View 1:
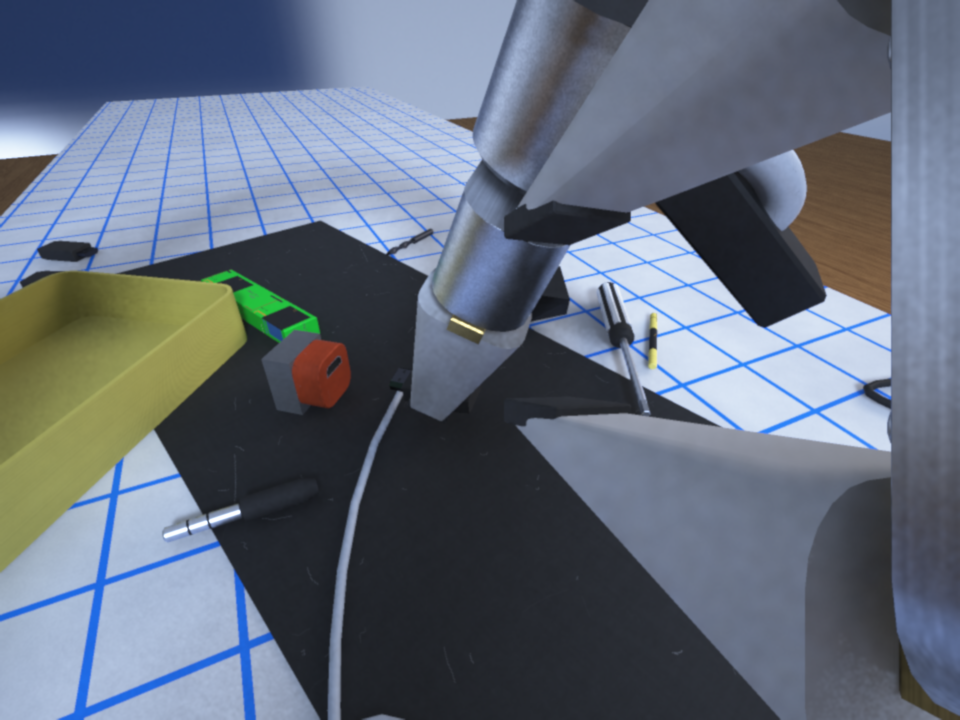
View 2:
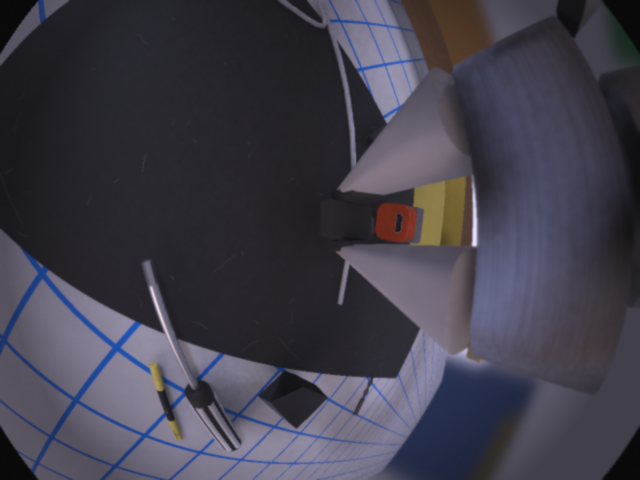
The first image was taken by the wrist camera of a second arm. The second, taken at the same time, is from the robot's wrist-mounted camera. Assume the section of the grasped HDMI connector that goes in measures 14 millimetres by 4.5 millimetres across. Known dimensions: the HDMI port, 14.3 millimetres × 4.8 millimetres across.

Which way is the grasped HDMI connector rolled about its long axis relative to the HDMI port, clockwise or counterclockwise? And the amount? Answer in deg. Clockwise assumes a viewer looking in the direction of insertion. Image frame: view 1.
9 deg counterclockwise
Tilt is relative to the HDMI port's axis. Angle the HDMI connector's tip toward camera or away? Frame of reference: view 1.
toward
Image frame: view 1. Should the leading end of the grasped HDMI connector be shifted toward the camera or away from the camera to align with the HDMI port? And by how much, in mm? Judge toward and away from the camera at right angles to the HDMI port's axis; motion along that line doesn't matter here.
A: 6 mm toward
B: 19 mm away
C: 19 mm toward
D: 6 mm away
A
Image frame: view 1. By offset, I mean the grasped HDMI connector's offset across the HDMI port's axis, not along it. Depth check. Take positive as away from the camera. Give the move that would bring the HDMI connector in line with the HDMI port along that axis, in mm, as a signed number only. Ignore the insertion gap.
-6
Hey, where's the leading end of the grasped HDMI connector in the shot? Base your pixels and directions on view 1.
(395, 377)
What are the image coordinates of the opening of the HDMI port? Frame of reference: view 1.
(333, 365)
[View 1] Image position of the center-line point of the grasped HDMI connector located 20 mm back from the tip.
(430, 384)
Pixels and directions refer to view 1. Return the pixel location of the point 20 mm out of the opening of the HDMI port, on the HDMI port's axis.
(368, 371)
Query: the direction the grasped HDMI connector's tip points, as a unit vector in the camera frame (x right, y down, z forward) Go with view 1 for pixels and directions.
[-0.95, -0.18, 0.27]
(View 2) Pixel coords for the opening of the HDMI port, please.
(398, 223)
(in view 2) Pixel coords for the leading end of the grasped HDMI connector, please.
(371, 225)
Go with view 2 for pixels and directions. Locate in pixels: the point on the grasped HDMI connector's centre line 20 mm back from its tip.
(354, 222)
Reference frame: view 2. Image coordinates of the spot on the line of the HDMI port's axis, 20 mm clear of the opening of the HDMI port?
(386, 221)
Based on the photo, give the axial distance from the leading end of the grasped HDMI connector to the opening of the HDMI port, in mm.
33
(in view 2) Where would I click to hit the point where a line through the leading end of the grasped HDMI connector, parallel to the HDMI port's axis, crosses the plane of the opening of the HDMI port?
(393, 227)
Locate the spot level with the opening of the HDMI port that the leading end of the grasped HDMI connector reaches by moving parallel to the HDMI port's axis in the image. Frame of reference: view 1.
(339, 367)
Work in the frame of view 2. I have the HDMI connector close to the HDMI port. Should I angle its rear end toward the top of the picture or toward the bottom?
Bottom
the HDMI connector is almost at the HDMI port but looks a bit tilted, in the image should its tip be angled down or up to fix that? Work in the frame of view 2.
its tip should be angled up.
